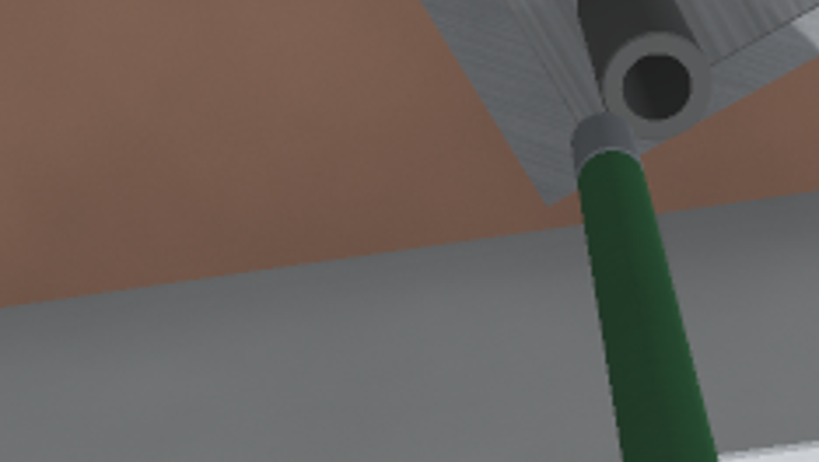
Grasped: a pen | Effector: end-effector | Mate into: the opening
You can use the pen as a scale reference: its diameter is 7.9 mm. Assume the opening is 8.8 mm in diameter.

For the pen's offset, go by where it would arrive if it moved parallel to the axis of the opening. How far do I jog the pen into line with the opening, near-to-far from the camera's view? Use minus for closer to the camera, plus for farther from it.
-2.1 mm
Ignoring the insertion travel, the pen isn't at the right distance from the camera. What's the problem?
It's too far from the camera.
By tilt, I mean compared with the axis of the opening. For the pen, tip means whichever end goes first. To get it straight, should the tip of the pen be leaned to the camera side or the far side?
Lean it 4° to the far side.
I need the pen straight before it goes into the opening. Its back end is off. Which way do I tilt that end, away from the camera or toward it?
Toward the camera.
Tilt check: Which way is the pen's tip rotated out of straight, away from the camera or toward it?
The tip is rotated 4° toward the camera.
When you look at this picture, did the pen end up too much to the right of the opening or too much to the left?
left
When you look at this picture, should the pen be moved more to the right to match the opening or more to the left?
right
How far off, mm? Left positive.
8.4 mm
